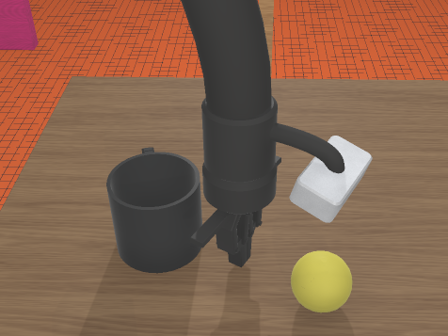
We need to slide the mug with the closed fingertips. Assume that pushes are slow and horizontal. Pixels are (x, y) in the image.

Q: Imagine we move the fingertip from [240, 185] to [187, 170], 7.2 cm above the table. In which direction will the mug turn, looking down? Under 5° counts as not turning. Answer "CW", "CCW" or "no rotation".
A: CCW
